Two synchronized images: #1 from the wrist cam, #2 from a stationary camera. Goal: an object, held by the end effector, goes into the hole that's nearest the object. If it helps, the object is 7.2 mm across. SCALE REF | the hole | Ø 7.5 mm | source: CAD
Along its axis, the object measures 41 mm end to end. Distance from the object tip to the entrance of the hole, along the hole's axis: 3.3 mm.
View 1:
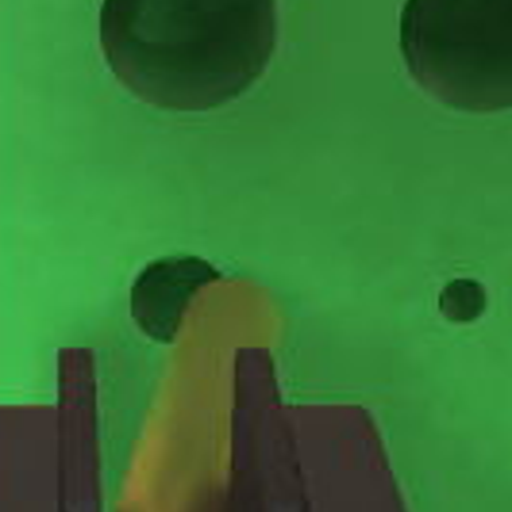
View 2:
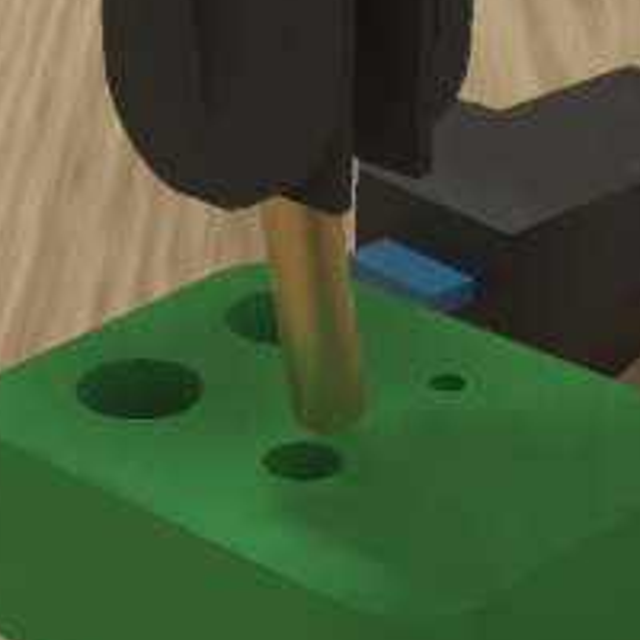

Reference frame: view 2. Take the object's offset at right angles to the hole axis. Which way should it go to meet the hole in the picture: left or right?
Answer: Left
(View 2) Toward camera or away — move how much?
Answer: 2.9 mm toward the camera.
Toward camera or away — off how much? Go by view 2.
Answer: 2.9 mm away from the camera.
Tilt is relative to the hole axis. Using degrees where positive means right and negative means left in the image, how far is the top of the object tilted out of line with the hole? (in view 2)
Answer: -7°
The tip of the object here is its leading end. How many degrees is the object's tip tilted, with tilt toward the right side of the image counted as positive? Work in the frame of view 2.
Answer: 7°
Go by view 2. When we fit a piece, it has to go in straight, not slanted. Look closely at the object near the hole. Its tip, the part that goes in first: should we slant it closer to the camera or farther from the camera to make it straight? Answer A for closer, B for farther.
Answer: A
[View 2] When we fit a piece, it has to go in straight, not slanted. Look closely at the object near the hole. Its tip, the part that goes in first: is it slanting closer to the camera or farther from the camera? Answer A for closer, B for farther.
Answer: B
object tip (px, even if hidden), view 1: [233, 317]
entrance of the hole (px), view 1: [179, 299]
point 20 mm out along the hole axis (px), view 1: [196, 418]
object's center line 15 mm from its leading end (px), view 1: [206, 407]
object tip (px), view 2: [330, 415]
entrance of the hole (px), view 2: [303, 461]
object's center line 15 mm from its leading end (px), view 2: [311, 284]
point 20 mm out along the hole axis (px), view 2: [304, 267]
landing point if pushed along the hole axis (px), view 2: [330, 446]
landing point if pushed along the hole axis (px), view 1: [230, 299]
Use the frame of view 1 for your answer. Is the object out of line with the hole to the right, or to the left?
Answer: right
